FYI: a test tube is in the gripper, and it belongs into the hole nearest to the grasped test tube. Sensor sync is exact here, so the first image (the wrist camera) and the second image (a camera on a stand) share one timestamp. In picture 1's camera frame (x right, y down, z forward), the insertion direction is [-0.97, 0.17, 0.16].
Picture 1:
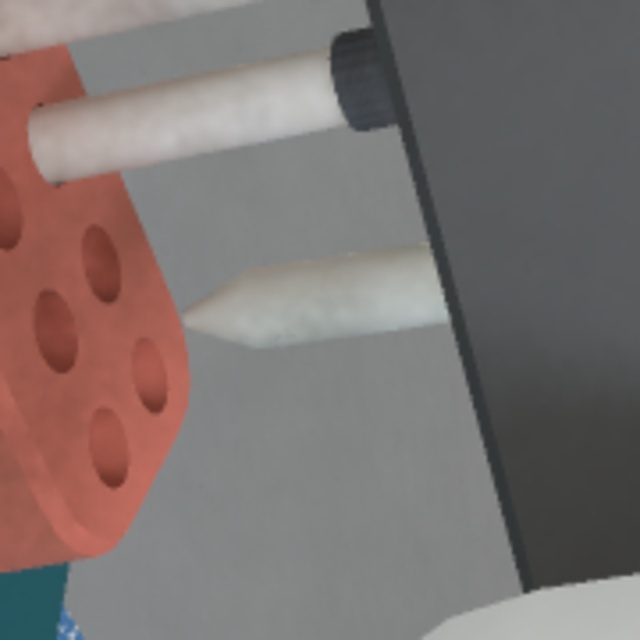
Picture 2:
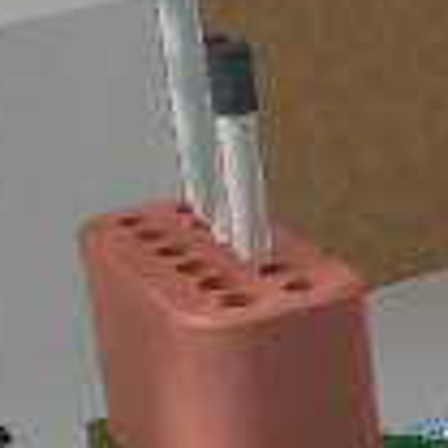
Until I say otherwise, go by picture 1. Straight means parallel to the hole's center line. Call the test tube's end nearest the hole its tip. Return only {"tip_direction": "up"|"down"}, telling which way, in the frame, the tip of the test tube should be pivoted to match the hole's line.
{"tip_direction": "down"}

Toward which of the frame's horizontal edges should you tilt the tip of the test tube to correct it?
Toward the bottom edge
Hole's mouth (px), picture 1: (56, 331)
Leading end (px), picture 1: (186, 318)
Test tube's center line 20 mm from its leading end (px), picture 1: (377, 291)
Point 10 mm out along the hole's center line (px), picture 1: (147, 314)
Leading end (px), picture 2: (208, 224)
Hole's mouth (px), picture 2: (216, 282)
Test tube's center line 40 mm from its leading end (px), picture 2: (183, 44)
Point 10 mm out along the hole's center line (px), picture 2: (210, 239)
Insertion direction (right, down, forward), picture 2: [0.11, 0.92, 0.38]
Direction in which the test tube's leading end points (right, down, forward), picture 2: [0.11, 0.90, 0.42]
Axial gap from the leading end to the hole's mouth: 13.9 mm
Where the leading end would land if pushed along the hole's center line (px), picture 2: (217, 284)
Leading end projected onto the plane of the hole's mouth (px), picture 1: (59, 342)

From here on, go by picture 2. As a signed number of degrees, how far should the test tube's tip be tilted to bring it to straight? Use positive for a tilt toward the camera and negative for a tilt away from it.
+2°
